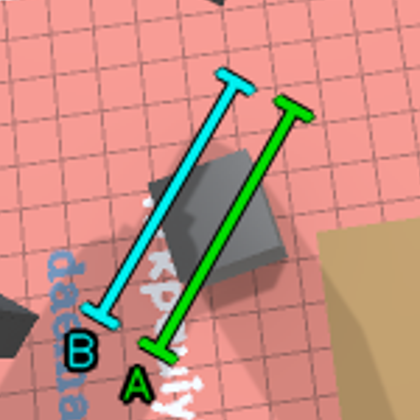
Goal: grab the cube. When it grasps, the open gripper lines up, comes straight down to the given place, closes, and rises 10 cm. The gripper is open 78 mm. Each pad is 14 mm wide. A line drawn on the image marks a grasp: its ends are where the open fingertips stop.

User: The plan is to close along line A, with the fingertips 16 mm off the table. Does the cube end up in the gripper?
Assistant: Yes.
